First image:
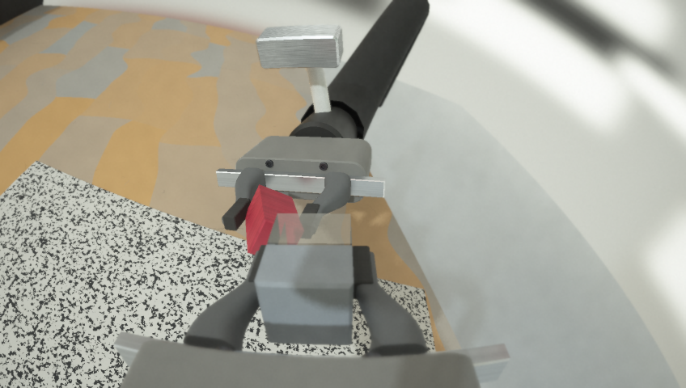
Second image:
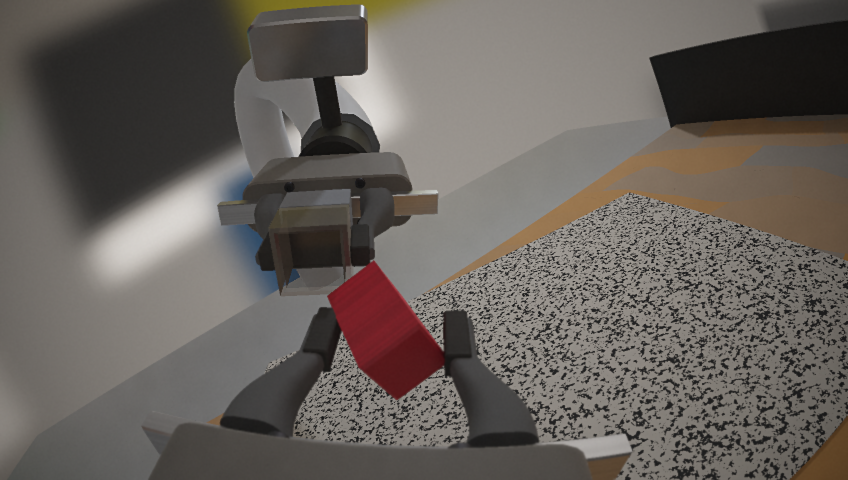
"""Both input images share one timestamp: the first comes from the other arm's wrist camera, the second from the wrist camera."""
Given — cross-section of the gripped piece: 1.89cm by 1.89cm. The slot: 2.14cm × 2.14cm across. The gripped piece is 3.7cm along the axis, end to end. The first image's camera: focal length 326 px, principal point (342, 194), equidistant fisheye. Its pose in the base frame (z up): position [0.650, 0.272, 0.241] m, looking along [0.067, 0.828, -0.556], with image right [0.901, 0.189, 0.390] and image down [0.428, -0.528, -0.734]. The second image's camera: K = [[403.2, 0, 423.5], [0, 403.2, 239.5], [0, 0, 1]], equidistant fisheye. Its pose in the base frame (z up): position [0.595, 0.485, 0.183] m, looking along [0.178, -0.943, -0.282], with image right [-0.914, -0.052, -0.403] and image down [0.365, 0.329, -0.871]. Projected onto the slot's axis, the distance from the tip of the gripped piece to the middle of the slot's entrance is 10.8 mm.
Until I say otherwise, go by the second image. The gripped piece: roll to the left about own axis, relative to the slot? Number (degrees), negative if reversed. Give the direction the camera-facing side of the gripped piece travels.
30

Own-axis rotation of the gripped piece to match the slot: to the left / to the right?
Right

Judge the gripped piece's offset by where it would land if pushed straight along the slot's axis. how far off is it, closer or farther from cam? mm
farther, 4 mm

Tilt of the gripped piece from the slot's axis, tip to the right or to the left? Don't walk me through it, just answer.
Left

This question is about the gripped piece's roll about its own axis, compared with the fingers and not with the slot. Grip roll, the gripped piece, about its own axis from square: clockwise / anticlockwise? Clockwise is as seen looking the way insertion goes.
Anticlockwise

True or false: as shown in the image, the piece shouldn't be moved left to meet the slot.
False

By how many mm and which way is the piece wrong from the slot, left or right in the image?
19 mm right

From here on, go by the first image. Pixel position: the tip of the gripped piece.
(275, 243)

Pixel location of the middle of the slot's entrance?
(315, 243)

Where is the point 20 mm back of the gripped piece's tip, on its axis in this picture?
(271, 220)

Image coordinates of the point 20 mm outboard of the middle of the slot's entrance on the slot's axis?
(318, 217)

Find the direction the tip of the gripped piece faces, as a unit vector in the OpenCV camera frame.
[0.29, 0.42, -0.86]

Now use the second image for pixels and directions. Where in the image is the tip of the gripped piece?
(365, 295)

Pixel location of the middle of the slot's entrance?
(311, 262)

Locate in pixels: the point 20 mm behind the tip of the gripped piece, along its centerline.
(386, 330)

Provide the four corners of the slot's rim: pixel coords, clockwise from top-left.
(277, 235), (339, 232), (344, 287), (286, 289)

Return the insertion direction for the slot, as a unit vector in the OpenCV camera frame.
[-0.14, -0.43, 0.89]

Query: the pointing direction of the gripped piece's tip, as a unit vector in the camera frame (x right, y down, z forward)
[-0.42, -0.40, 0.82]

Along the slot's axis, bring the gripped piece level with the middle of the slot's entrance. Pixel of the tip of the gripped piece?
(364, 278)

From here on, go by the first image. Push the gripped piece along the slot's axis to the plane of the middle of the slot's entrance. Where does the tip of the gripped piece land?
(271, 258)

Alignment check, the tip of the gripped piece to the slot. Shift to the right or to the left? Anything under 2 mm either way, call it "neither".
Right
